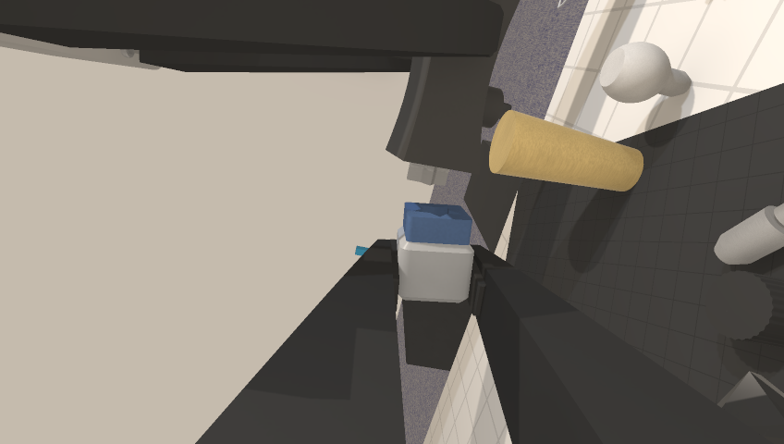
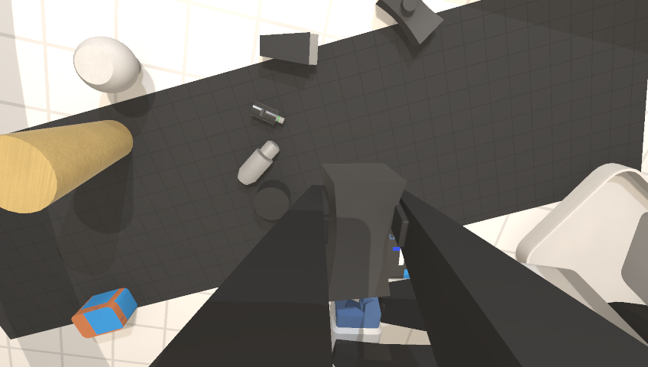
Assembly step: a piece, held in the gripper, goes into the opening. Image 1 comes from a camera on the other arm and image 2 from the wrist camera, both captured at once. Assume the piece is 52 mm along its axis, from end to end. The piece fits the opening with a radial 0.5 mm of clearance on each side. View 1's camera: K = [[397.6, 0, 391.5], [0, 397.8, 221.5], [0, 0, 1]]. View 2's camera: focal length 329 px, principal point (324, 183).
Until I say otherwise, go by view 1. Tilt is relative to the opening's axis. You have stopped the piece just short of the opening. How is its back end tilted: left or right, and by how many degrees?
Right, 7°

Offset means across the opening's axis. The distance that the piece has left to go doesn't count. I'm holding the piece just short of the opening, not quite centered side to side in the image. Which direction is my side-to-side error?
Leftward.

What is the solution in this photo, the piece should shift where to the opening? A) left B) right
B

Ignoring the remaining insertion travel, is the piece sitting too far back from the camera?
Yes.

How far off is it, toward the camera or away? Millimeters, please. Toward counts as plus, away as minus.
-4 mm
